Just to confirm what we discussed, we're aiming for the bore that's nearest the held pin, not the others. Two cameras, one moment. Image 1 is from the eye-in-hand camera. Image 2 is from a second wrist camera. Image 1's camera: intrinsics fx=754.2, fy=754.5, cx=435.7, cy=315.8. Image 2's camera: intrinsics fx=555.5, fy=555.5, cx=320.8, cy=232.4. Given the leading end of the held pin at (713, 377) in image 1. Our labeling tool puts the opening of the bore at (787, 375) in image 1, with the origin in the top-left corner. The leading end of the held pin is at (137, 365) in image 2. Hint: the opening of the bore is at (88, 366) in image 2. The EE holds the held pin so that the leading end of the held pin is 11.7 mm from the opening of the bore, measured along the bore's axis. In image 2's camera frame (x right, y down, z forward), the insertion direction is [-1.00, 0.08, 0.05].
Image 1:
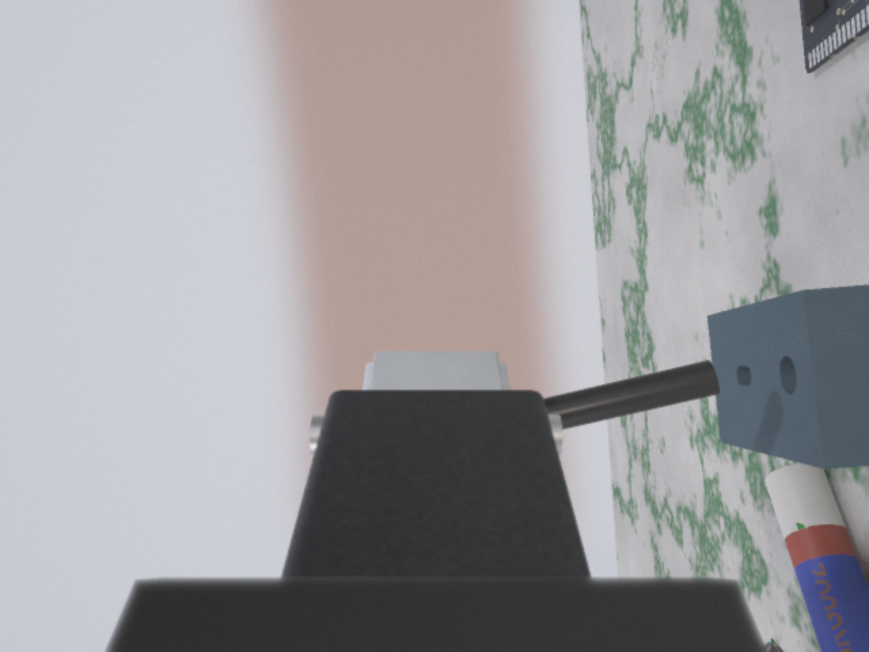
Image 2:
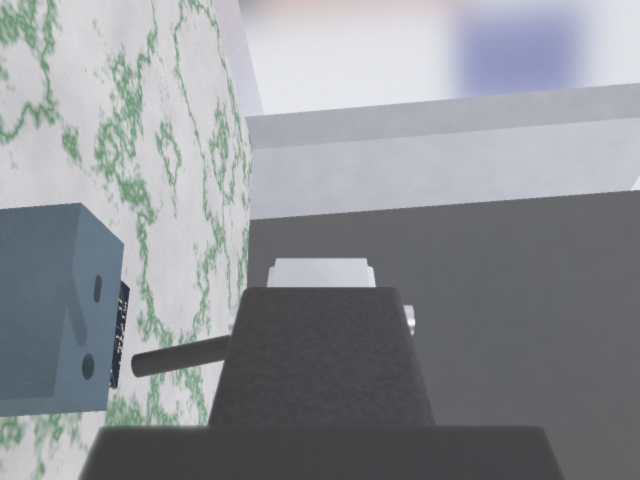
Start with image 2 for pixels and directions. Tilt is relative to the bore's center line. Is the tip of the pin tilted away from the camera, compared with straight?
Yes
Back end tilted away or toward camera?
toward
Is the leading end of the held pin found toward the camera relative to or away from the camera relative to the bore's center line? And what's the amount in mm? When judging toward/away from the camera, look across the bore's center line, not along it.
0 mm
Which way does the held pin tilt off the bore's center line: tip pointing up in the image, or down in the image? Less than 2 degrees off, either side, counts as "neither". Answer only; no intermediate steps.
down
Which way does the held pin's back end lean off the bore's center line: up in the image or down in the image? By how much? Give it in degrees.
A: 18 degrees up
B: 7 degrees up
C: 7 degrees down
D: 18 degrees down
B
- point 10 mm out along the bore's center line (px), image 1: (723, 380)
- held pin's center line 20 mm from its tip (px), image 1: (587, 405)
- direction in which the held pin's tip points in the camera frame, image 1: [0.96, -0.24, -0.12]
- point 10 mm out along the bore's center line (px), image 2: (129, 363)
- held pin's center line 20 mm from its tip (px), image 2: (216, 349)
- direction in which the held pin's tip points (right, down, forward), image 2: [-0.96, 0.22, 0.15]
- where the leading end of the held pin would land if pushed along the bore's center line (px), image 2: (89, 368)
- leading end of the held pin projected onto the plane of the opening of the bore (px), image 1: (788, 371)
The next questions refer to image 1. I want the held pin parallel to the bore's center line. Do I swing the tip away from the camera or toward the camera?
away
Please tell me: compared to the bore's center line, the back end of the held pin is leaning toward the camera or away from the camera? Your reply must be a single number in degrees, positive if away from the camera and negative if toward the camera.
6
